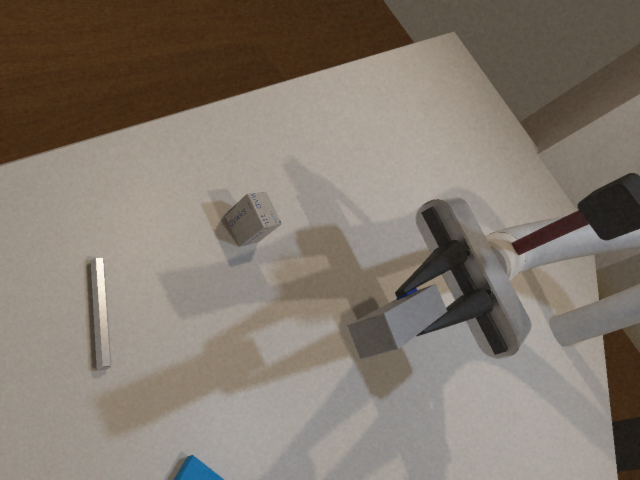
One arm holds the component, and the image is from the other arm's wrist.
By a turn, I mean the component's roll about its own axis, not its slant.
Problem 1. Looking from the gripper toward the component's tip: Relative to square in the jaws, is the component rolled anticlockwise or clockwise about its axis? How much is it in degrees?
5° anticlockwise
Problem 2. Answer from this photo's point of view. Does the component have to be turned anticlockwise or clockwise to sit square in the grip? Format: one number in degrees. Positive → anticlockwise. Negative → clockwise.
5
